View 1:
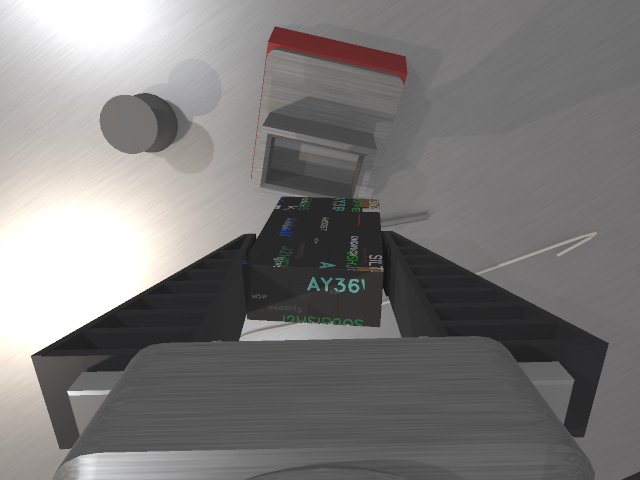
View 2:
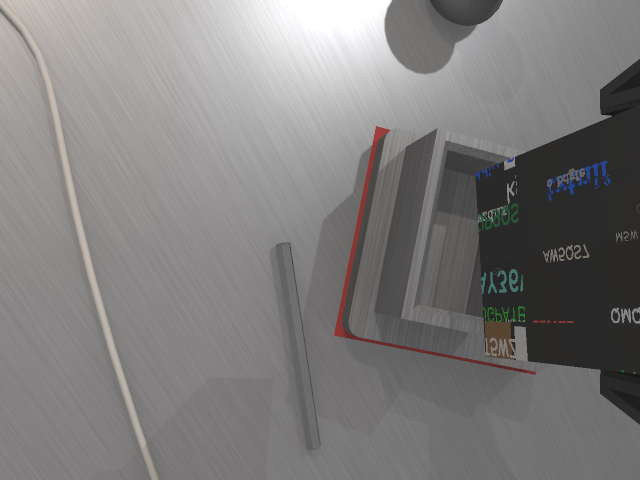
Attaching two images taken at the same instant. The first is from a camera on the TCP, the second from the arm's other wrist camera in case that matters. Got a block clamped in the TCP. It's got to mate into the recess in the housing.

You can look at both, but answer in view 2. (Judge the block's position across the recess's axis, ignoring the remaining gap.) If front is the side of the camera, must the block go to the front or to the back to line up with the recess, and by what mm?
To the back, 8.0 mm.
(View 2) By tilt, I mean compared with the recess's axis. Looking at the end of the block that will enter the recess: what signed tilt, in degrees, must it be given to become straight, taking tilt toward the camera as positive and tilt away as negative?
-6°
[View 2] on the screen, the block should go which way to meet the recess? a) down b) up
b
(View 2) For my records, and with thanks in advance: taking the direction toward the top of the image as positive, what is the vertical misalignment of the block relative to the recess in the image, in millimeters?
-8.1 mm
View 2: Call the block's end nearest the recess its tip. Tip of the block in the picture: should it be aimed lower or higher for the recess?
higher
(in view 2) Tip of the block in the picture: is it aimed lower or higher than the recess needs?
lower
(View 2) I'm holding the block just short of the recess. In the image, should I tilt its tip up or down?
Up
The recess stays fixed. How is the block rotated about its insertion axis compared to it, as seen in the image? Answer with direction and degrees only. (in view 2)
counterclockwise 12 degrees
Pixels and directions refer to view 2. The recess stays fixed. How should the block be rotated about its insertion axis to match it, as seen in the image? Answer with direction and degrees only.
clockwise 12 degrees
